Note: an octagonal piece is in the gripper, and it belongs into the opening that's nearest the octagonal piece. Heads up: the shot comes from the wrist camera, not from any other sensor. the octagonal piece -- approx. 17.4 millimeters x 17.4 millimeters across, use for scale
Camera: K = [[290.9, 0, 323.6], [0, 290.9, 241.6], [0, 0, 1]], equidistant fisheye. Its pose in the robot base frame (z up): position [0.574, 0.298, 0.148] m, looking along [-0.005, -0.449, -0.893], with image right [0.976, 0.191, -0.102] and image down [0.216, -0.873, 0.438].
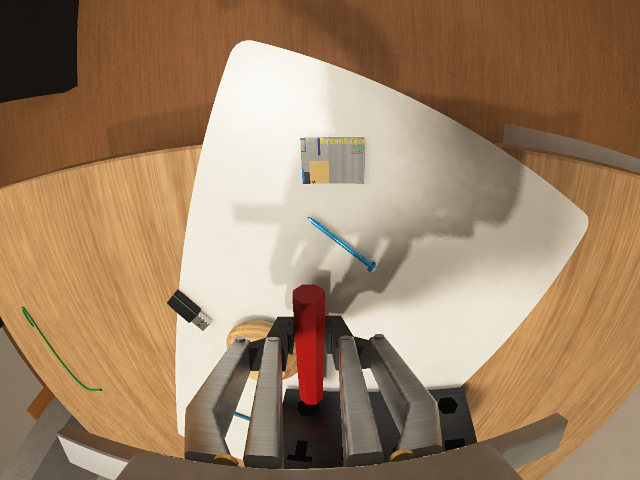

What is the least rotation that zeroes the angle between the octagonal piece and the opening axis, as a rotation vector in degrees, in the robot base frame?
[-2, -1, 4]
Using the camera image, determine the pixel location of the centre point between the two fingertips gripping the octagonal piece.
(309, 325)
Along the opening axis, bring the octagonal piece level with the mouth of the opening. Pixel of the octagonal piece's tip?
(312, 405)
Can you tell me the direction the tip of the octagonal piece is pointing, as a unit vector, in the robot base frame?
[0.17, -0.98, -0.04]
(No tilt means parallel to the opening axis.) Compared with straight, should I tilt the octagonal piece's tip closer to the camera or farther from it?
Closer to the camera.
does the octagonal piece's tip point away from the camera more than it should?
yes
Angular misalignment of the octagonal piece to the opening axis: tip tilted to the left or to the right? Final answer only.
Left
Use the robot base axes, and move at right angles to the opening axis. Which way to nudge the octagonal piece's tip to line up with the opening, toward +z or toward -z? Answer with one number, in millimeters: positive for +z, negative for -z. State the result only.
2.3
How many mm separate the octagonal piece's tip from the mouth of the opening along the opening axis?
15.0 mm
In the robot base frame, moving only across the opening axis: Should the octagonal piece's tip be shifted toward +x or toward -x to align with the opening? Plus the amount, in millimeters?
3.2 mm -x
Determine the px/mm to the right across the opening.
1.2
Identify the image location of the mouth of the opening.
(308, 407)
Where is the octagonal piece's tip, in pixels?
(311, 395)
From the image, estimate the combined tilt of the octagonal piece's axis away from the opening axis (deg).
5
